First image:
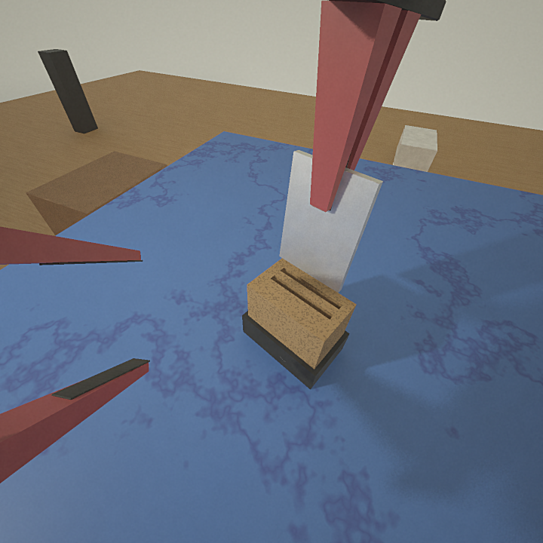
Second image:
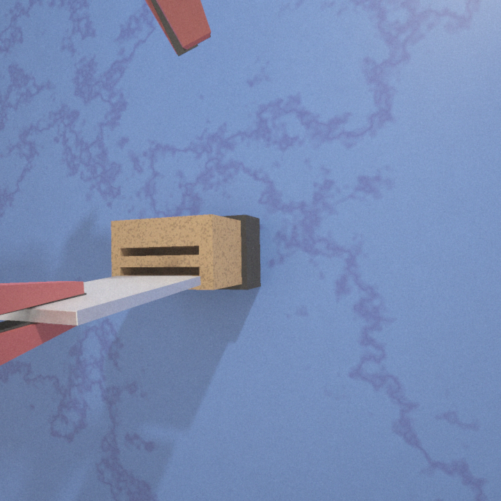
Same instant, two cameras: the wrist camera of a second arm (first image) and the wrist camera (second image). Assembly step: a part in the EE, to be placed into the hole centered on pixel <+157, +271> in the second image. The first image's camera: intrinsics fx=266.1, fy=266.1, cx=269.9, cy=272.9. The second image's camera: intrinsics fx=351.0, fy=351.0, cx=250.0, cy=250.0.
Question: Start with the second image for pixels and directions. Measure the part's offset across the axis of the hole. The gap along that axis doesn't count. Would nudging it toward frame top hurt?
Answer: No

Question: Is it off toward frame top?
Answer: No

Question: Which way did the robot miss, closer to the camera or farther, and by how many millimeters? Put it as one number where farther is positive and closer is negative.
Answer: -4.5 mm

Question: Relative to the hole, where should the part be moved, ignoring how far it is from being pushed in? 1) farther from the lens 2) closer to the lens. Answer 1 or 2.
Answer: 1

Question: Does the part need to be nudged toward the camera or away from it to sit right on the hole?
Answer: Away from it

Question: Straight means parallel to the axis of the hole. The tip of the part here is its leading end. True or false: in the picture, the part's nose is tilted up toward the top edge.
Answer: True
